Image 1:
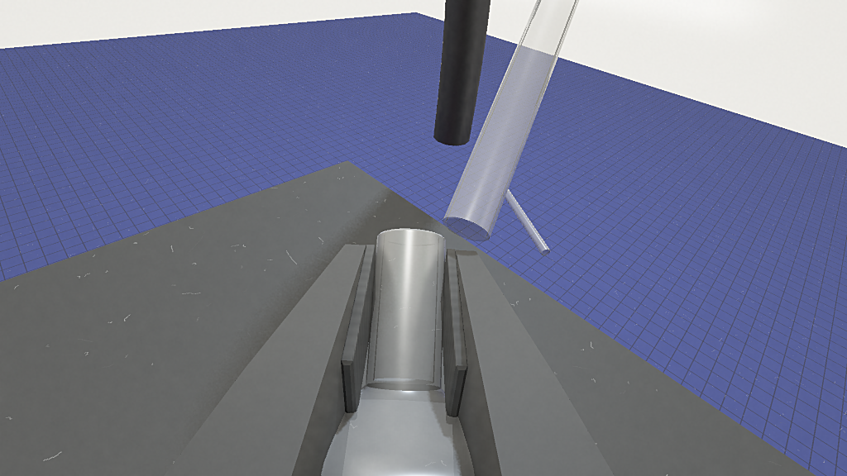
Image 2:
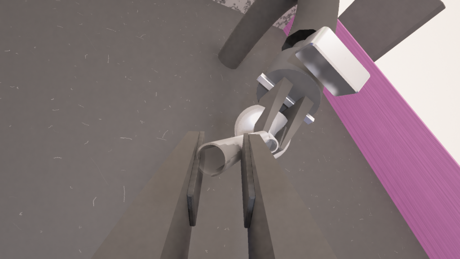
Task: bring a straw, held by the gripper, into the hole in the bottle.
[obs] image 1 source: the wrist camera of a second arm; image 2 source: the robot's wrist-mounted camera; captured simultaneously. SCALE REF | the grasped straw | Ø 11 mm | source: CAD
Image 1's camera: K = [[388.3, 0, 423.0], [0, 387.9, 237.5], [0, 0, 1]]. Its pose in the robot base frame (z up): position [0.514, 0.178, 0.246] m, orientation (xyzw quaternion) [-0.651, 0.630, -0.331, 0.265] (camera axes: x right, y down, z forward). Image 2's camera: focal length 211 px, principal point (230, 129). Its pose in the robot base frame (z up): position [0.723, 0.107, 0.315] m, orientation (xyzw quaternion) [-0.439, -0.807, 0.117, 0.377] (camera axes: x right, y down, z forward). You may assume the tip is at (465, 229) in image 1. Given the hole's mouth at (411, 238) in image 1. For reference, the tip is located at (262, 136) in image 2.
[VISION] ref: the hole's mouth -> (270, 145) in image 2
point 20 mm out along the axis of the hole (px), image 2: (275, 152)
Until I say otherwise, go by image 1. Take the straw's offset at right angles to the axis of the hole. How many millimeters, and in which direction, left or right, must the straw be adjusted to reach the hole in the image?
11.9 mm, left
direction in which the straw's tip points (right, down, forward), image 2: [0.28, -0.02, 0.96]
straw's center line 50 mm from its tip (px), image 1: (533, 62)
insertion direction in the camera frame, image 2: [-0.02, -0.21, 0.98]
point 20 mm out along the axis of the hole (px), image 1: (416, 156)
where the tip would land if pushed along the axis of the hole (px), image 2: (262, 136)
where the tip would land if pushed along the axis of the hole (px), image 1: (465, 238)
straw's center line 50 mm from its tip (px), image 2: (253, 140)
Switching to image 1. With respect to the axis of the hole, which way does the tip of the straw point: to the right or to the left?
left
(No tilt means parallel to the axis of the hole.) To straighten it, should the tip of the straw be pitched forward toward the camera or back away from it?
The tip should be pitched back away from the camera.
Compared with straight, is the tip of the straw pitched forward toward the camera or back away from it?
The tip is pitched forward toward the camera.
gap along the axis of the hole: 0.0020 m
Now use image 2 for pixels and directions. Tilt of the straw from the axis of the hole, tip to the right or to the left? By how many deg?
right, 17°
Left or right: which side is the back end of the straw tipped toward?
Left
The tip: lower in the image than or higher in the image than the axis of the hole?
higher
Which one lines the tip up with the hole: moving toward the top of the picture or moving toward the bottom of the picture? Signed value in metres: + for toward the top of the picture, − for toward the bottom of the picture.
-0.0090
